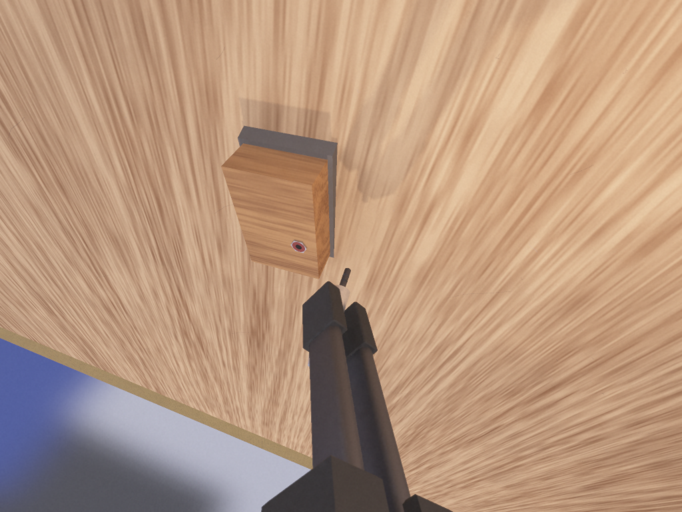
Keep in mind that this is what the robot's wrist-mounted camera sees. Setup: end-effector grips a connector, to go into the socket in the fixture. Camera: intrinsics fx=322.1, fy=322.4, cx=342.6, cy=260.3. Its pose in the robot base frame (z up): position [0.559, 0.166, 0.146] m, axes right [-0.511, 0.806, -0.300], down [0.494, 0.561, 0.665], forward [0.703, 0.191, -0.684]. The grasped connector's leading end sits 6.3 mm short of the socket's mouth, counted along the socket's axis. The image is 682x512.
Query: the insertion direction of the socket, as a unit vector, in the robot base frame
[-0.09, -0.05, -1.00]
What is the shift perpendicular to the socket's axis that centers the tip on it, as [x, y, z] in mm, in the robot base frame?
[15.1, -26.9, 0.0]
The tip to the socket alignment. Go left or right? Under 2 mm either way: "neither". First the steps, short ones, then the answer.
Tip at [348, 269], socket at [298, 247]
Gap along the axis ≈ 6.3 mm
Pushed straight in, it lands at [351, 260]
Its miss has a component of 53.7 px right
Scale that way ≈ 1.83 px/mm
Offset = 53.7 / 1.83 = 29.3 mm
So: left
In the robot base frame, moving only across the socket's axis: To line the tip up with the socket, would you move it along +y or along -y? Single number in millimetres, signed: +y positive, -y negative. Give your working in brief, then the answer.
Move right ≈ -29.4 mm, along [-0.21, 0.98, -0.03]
Move farther from the camera ≈ 9.2 mm, along [0.97, 0.21, -0.09]
y: -29.4 × 0.98 + 9.2 × 0.21 = -26.9 mm
So: -26.9
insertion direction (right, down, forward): [0.30, -0.73, 0.61]
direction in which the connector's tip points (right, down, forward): [0.27, -0.76, 0.60]
